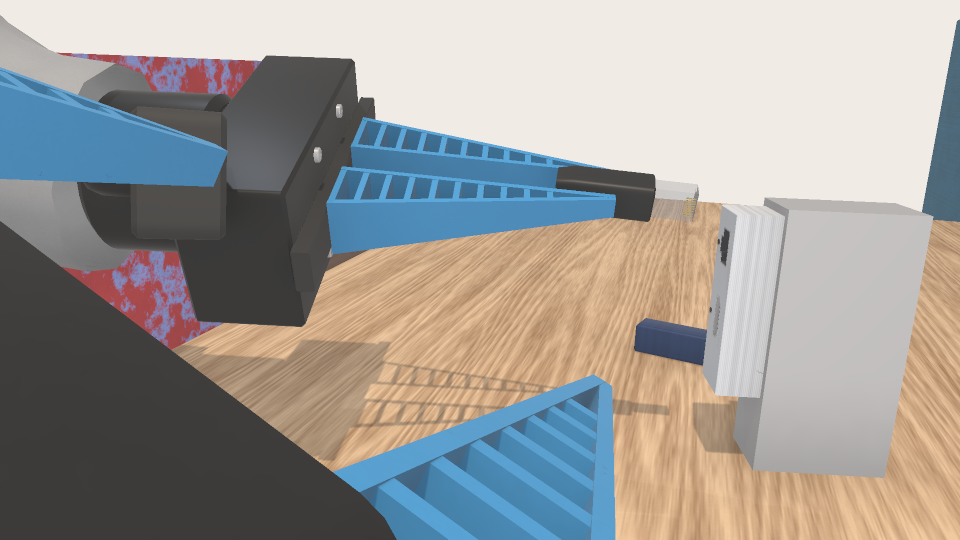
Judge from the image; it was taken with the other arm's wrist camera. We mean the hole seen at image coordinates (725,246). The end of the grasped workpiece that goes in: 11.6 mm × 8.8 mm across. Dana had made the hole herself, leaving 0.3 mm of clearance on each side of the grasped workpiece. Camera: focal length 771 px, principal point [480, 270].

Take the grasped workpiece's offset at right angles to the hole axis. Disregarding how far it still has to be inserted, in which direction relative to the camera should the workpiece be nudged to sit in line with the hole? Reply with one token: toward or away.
away

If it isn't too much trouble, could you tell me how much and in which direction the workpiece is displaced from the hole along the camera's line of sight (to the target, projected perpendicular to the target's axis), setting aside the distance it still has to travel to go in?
3.0 mm toward the camera

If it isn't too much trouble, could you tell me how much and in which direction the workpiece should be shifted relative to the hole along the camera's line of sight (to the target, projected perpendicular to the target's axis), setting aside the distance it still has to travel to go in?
3.0 mm away from the camera

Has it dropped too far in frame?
No

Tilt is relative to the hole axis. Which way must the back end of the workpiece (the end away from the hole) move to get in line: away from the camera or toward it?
Toward it

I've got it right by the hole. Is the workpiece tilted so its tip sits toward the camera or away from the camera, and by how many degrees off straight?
Tip toward the camera, 4.0°

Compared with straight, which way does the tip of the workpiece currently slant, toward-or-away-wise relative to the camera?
Toward the camera

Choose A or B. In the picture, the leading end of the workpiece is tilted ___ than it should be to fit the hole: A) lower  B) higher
A
